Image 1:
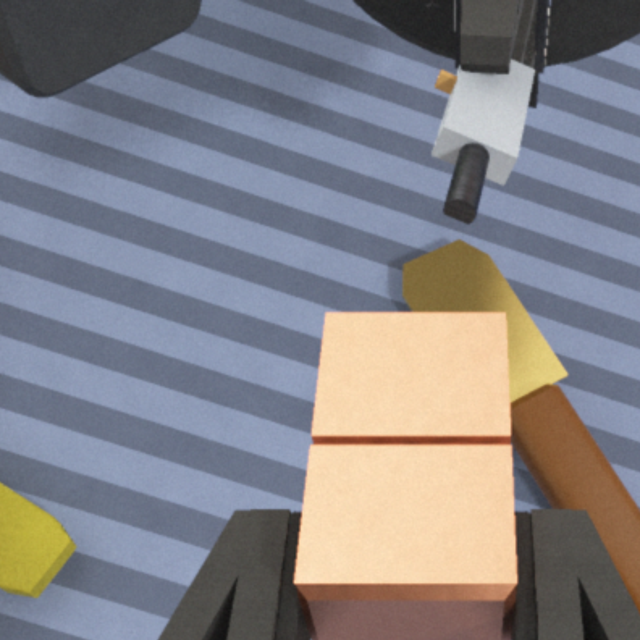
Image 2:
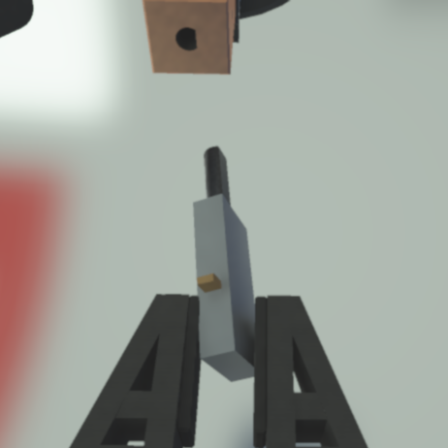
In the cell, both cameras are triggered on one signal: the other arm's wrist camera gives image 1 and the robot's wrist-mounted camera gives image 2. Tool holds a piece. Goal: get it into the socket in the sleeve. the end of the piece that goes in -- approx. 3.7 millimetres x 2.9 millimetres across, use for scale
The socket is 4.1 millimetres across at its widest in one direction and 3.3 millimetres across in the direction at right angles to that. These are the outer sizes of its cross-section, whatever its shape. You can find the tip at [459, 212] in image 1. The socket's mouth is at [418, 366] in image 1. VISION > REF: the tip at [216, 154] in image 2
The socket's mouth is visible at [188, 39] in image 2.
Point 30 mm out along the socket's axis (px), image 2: [168, 149]
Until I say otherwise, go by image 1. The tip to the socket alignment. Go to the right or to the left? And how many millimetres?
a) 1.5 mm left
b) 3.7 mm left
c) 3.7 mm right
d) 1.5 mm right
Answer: b
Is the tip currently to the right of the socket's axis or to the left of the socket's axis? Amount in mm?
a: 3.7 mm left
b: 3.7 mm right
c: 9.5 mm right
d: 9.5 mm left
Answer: b
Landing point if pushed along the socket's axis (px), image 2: [224, 57]
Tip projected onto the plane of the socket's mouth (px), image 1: [459, 410]
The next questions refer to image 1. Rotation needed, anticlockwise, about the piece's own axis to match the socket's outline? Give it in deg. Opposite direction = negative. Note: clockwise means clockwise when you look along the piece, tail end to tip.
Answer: -20
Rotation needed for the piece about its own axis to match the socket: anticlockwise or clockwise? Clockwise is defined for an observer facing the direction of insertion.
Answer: Clockwise
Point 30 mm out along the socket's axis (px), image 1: [426, 146]
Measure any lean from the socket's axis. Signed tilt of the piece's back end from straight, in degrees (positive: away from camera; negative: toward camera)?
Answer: +6°
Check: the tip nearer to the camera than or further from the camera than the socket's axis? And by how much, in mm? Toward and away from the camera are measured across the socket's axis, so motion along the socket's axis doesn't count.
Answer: 6.2 mm further
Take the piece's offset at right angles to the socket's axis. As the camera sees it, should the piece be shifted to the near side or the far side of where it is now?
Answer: the near side
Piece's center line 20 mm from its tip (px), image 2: [225, 270]
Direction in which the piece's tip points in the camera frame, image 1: [-0.15, 0.70, -0.69]
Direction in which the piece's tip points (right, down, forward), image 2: [-0.11, -0.83, 0.55]
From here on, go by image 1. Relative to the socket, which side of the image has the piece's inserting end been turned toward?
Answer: Left
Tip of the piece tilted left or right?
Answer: Left
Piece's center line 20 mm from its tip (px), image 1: [483, 119]
